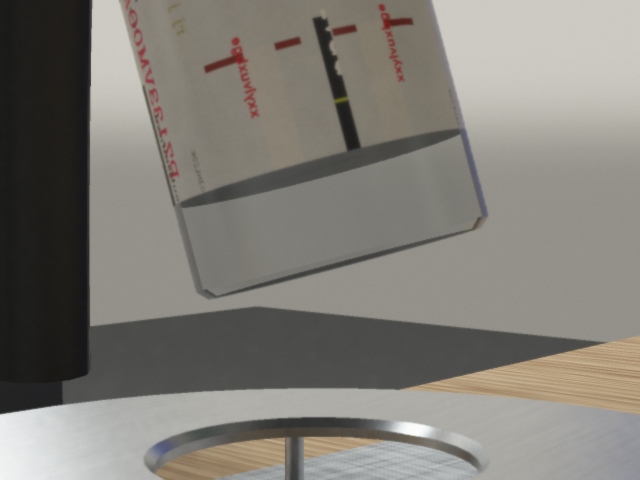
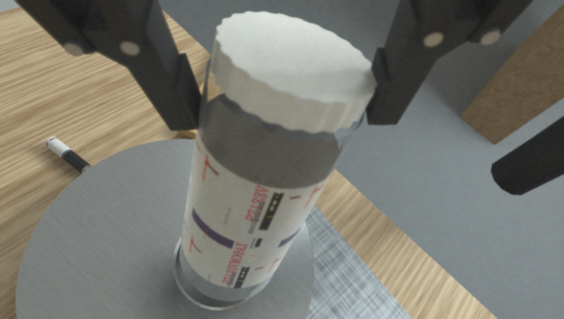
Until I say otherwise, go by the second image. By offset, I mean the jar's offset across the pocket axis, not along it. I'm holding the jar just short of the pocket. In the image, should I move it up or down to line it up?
up

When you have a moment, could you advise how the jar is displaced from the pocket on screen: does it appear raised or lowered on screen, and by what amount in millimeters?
Lowered, 5.8 mm

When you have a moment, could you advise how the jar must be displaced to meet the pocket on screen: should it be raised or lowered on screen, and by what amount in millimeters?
Raised, 5.8 mm

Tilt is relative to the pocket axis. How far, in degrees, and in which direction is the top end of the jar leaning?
4° to the right

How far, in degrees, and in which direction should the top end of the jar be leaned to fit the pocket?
4° to the left

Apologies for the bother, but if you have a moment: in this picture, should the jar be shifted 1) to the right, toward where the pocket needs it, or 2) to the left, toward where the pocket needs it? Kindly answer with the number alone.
2

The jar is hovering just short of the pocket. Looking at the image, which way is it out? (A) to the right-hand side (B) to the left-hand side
A

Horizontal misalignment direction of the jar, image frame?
right

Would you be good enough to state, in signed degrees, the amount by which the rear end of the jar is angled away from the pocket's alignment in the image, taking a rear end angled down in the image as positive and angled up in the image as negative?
-15°

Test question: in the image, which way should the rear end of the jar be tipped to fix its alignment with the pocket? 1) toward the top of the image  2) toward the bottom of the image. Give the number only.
2
